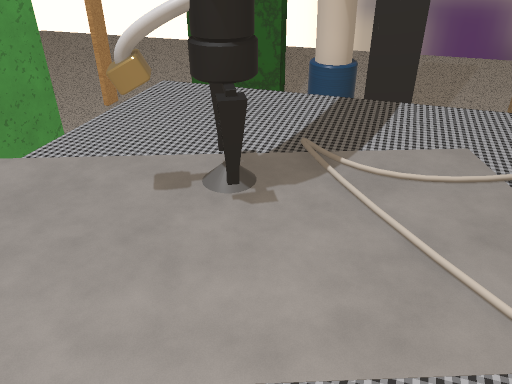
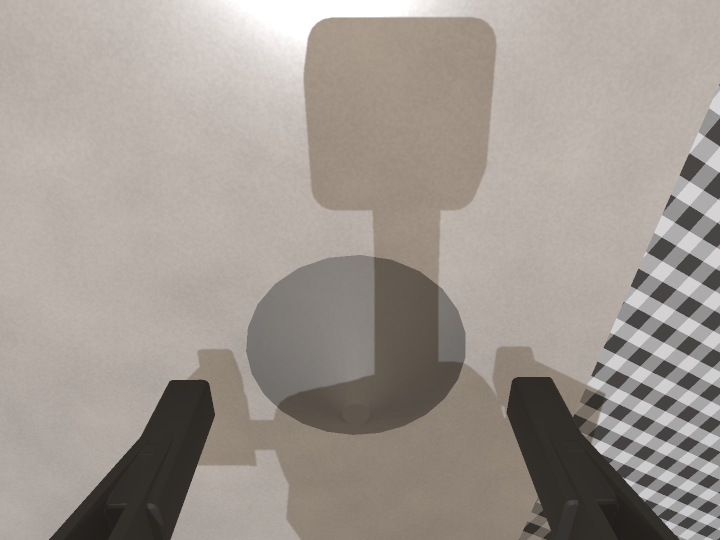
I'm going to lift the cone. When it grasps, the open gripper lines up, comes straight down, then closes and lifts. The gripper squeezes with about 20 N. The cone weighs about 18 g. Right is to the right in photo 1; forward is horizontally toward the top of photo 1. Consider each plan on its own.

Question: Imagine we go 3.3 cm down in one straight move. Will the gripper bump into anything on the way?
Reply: Yes

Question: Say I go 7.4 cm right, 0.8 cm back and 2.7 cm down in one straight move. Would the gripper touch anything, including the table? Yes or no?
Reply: Yes
